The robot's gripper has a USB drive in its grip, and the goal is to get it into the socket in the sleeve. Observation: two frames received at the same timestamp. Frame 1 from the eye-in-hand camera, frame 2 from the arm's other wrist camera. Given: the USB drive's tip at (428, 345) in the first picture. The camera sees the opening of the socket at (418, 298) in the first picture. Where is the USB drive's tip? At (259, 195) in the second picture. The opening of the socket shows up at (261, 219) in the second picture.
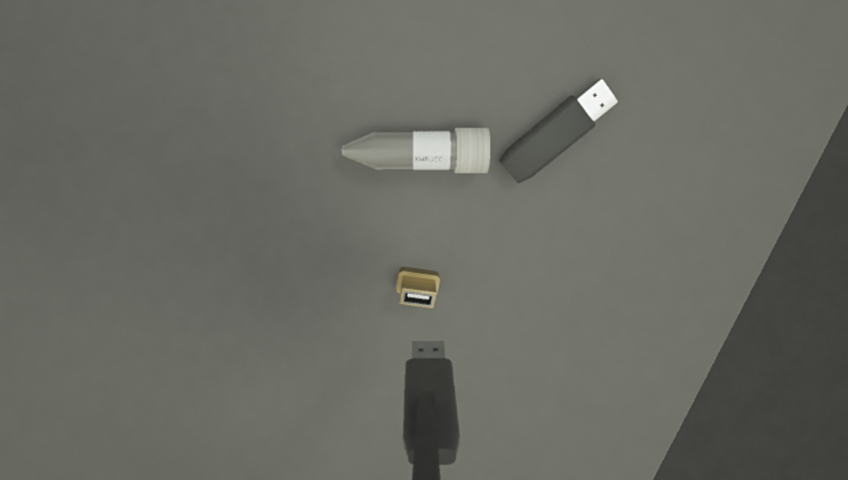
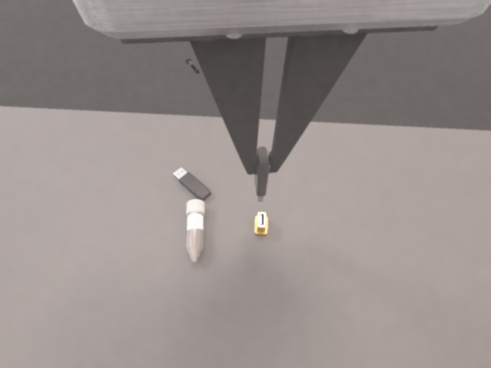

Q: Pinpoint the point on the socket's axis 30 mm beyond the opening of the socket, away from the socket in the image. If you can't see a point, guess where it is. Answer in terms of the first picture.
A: (418, 337)

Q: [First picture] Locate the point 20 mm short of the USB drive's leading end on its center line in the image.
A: (429, 381)

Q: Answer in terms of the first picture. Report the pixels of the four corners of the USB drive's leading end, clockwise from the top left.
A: (411, 340), (444, 340), (443, 350), (411, 350)

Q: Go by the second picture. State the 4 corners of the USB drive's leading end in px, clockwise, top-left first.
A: (255, 189), (261, 189), (263, 201), (257, 202)

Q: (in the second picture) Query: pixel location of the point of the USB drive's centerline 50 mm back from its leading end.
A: (262, 155)

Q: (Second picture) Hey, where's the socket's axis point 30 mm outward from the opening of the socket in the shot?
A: (263, 204)

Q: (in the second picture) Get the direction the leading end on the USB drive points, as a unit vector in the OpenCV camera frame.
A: [0.01, 0.55, 0.84]

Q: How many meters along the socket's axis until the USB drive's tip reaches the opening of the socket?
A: 0.0400 m

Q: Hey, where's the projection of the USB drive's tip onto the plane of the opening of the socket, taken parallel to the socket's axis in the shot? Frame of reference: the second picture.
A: (257, 216)

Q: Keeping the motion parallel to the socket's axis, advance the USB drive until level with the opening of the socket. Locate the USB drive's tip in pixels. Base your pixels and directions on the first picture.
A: (426, 291)

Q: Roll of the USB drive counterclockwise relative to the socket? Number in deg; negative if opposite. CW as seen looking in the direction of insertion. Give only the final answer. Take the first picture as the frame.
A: 10

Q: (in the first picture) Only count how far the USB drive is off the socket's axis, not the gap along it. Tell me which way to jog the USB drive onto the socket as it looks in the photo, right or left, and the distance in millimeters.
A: Left, 3.7 millimeters

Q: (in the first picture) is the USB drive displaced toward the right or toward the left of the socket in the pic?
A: toward the right

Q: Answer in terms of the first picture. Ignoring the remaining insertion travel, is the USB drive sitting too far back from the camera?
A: No.

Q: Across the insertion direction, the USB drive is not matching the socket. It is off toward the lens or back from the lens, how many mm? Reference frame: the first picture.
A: Toward the lens, 3.6 mm.

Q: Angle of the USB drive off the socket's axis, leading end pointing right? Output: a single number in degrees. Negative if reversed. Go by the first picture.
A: 0

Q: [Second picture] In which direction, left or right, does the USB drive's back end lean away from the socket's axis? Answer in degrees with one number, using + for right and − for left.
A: 0
